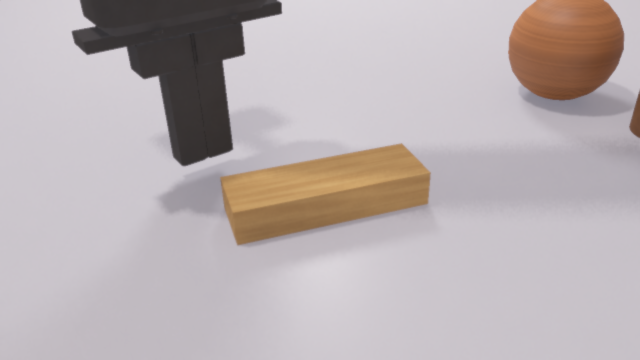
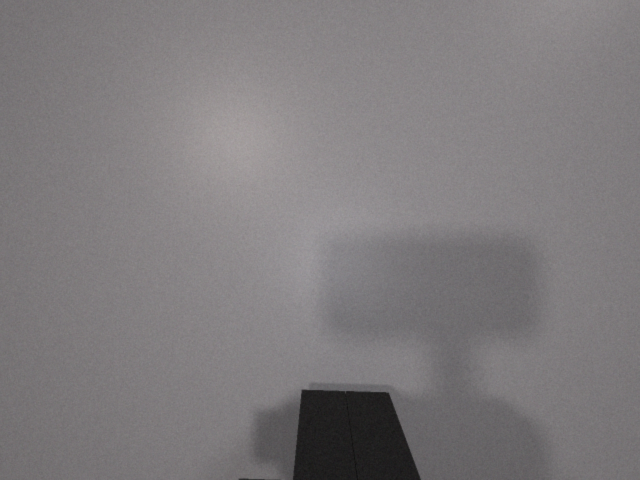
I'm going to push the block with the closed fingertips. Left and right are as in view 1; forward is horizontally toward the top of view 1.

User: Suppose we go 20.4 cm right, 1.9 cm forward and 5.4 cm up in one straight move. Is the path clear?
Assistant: Yes.
